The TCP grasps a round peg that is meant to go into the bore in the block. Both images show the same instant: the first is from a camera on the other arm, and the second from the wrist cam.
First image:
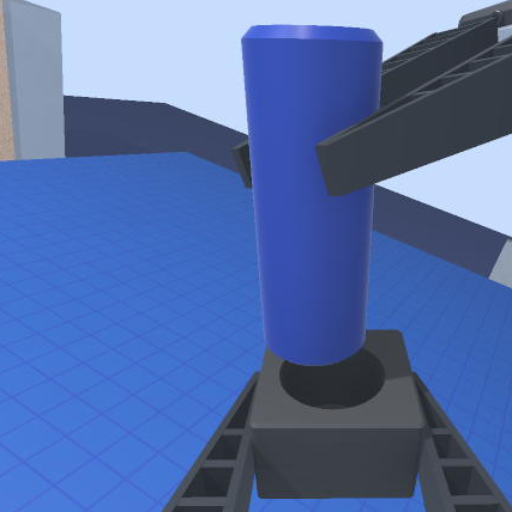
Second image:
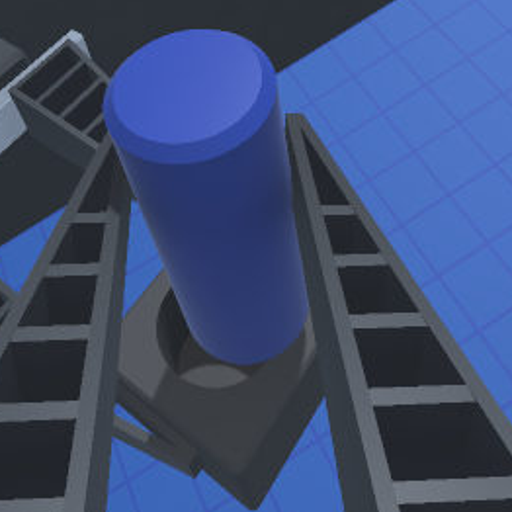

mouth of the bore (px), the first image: [332, 372]
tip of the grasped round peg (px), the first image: [315, 339]
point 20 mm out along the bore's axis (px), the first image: [333, 307]
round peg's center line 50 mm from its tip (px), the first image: [313, 146]
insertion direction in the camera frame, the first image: [-0.02, 0.87, 0.50]
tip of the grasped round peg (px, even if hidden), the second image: [247, 303]
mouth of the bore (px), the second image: [218, 320]
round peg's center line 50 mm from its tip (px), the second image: [209, 165]
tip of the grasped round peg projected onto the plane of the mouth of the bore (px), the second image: [251, 316]
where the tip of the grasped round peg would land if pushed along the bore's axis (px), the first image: [315, 358]
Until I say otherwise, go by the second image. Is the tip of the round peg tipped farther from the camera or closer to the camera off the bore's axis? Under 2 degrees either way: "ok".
ok
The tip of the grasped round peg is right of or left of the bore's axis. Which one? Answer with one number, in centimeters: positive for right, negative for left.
+0.72
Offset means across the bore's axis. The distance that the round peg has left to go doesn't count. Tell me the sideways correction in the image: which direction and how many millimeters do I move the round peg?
Left, 7.2 mm
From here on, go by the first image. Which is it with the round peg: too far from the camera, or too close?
Too far from the camera, 5.8 mm.
